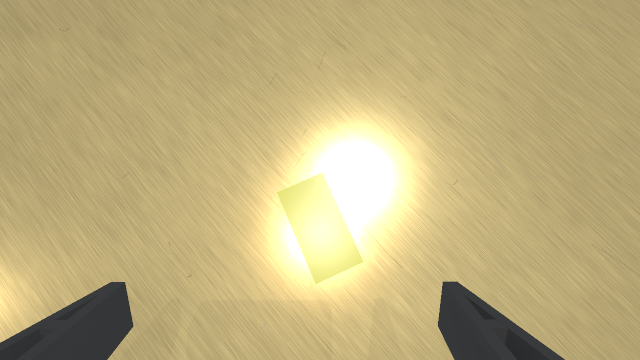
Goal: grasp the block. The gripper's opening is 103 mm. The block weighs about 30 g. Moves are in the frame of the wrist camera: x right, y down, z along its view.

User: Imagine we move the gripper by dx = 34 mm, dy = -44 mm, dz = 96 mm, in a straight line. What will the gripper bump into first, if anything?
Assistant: The table

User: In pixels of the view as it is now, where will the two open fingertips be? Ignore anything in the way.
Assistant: [276, 175] and [433, 175]
